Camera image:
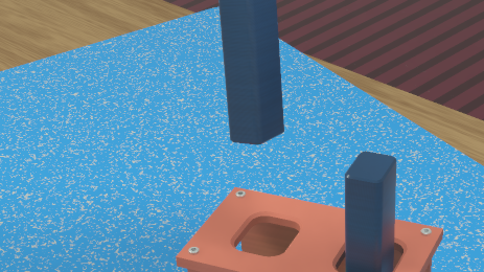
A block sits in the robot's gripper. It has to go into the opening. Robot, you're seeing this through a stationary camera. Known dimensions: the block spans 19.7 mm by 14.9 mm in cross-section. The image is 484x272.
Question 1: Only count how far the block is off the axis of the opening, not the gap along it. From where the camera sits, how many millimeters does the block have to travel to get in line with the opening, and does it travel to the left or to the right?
1.3 mm, to the right
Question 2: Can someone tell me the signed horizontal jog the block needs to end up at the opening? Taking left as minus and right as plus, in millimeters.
+1.3 mm
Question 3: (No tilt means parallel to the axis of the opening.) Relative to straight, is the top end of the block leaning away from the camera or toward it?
It leans 14 degrees away from the camera.
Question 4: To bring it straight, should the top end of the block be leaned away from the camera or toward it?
Lean it 14 degrees toward the camera.
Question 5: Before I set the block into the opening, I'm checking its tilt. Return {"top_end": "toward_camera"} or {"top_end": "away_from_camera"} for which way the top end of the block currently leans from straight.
{"top_end": "away_from_camera"}
